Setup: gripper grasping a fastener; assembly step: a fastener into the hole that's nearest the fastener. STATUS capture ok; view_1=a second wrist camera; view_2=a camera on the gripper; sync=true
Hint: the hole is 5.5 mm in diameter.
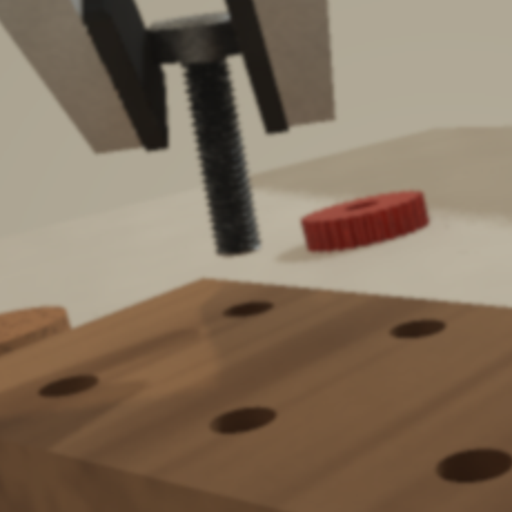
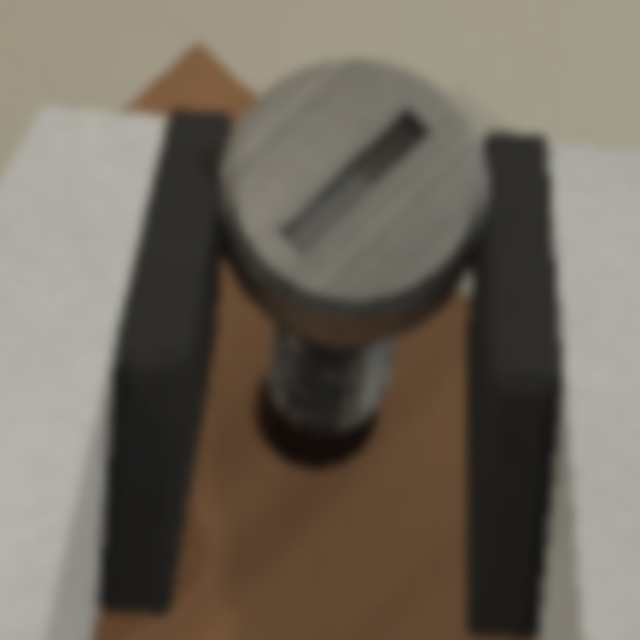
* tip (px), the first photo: [239, 250]
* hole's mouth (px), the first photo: [247, 309]
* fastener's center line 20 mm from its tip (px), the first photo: [202, 49]
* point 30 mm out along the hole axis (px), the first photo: [190, 11]
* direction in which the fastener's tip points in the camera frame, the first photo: [0.11, 0.92, 0.37]
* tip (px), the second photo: [328, 375]
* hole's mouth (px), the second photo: [316, 406]
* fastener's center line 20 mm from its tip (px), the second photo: [351, 209]
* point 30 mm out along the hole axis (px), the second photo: [339, 144]
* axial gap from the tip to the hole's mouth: 7 mm
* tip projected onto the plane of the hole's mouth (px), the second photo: [323, 423]
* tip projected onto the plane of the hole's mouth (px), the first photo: [250, 310]
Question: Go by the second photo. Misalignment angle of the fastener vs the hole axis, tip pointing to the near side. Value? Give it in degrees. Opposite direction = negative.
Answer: -1
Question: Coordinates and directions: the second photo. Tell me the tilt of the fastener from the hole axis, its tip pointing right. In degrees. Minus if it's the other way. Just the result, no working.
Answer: -1
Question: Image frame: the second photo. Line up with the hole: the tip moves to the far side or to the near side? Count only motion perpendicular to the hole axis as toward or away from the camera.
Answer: far side
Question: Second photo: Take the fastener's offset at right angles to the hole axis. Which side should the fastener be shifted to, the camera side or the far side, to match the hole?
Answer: The far side, 1 mm.
